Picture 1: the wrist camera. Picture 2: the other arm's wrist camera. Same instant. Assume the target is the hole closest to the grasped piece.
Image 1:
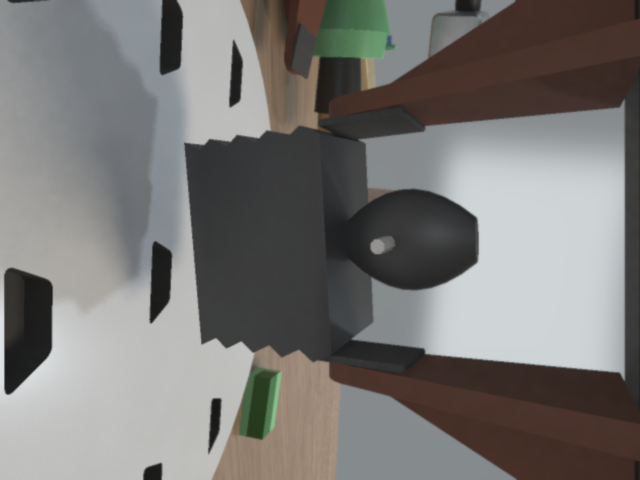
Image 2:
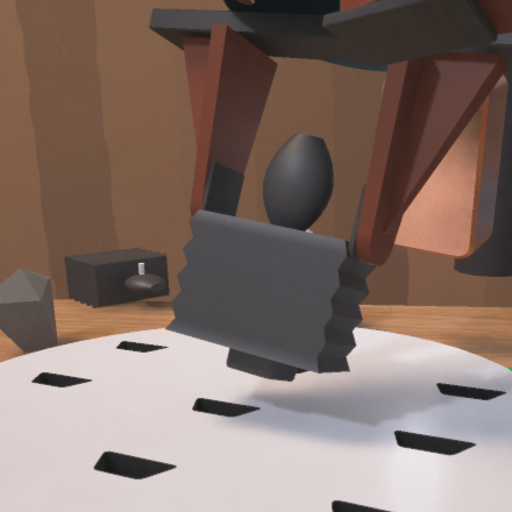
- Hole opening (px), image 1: (161, 280)
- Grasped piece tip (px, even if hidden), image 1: (209, 240)
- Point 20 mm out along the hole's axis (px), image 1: (234, 290)
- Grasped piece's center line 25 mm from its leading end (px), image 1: (294, 240)
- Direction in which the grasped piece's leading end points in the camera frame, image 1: [-0.88, 0.00, 0.48]
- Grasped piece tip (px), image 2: (254, 372)
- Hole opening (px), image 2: (221, 408)
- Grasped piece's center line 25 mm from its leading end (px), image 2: (275, 281)
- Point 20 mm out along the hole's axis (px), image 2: (217, 339)
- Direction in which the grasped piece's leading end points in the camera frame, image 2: [-0.23, 0.97, 0.08]
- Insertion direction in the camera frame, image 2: [0.01, 0.96, 0.29]
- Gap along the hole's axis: 12 mm
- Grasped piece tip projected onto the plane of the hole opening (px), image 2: (255, 415)
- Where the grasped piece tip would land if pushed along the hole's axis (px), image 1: (165, 234)
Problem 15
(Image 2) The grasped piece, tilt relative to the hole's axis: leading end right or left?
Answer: Left
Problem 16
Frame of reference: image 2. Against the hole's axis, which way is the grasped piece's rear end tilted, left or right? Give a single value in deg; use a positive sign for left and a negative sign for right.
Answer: -16
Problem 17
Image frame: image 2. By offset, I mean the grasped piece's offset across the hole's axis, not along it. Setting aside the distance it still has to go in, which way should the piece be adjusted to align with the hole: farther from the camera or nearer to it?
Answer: Farther
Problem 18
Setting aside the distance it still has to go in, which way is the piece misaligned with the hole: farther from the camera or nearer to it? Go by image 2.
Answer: Nearer
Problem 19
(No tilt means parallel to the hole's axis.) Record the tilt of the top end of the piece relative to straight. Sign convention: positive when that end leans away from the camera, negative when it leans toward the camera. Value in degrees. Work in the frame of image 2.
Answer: 10°
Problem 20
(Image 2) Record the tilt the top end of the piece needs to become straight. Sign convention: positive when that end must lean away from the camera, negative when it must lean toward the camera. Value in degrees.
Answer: -10°
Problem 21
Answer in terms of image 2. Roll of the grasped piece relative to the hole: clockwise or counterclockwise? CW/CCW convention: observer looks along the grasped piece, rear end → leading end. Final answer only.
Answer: Counterclockwise
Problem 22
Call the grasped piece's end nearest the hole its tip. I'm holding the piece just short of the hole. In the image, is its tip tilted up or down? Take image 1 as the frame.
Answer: Down
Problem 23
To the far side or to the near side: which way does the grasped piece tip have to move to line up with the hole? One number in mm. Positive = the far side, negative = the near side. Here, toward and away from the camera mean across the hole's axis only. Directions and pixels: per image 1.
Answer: 2
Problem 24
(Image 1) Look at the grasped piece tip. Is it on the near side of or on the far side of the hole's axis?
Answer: Near side
